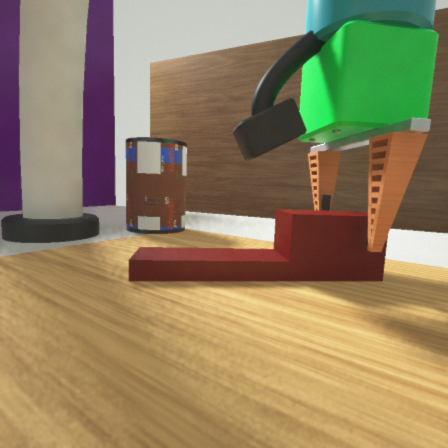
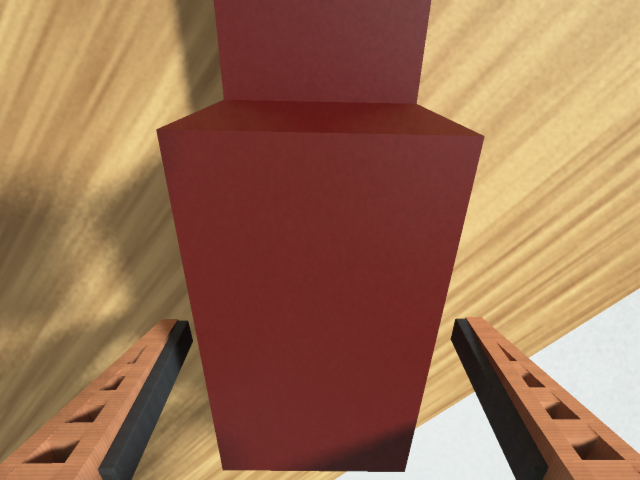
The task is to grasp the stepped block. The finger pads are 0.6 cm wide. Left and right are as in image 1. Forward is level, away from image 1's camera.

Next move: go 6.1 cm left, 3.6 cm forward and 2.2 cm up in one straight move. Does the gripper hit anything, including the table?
Yes.
